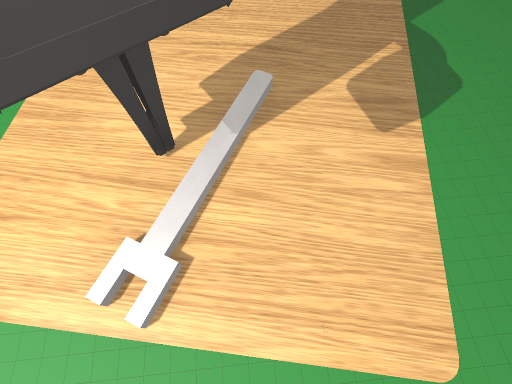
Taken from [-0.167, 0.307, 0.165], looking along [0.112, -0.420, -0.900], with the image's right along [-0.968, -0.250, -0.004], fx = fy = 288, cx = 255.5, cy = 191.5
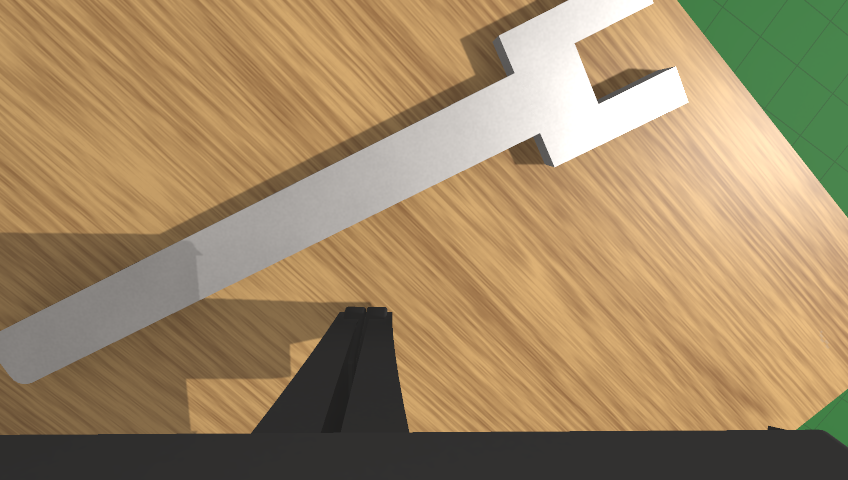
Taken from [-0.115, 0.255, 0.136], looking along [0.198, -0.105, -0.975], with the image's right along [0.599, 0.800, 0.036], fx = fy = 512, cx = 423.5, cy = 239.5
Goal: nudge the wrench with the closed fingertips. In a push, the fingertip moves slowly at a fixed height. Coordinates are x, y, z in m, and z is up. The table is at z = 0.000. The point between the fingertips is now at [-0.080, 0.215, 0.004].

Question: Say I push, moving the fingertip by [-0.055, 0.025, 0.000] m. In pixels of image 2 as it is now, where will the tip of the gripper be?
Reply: [308, 95]

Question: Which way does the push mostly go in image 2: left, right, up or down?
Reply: up

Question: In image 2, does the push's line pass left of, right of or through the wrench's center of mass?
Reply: Left of it

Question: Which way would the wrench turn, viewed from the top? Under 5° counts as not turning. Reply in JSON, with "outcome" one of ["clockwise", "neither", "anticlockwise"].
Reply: {"outcome": "clockwise"}
